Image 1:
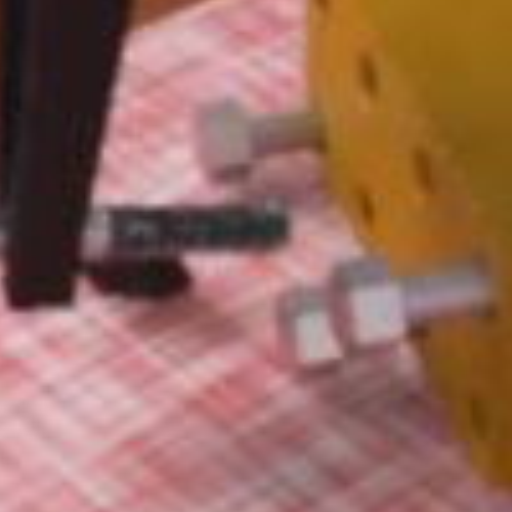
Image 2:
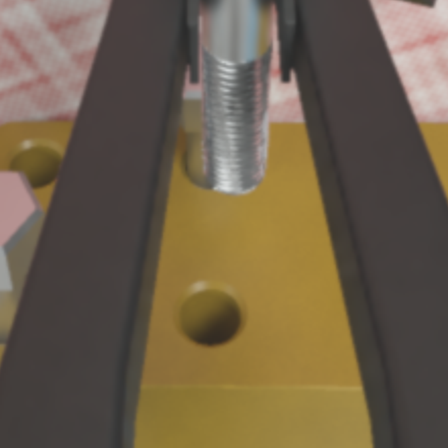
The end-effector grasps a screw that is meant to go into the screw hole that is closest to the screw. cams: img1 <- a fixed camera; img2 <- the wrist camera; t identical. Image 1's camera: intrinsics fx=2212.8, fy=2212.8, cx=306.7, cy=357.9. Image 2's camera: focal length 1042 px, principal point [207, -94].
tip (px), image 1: [283, 227]
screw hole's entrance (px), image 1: [422, 178]
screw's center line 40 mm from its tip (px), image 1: [108, 231]
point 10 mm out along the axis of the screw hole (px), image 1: [379, 186]
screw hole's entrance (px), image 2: [210, 313]
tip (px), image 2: [234, 168]
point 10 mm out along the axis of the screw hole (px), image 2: [209, 282]
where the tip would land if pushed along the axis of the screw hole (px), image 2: [234, 267]
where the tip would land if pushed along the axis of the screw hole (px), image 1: [414, 205]
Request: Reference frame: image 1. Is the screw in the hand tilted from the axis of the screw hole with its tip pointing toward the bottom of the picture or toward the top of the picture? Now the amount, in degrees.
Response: down, 8 deg
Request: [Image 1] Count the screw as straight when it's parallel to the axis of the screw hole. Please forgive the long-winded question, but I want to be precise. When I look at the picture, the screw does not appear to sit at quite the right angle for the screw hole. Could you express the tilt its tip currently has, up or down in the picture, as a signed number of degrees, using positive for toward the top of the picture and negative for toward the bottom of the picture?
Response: -8°
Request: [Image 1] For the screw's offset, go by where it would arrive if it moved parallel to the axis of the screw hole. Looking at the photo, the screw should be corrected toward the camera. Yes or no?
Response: Yes
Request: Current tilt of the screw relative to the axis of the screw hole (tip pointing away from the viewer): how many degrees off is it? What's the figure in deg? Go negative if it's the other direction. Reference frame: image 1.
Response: 6
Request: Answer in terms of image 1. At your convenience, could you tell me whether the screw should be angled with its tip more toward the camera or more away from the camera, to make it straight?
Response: Toward
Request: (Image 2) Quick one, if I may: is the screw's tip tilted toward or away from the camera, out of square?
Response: Away
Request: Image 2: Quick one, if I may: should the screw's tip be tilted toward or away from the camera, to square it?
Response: Toward
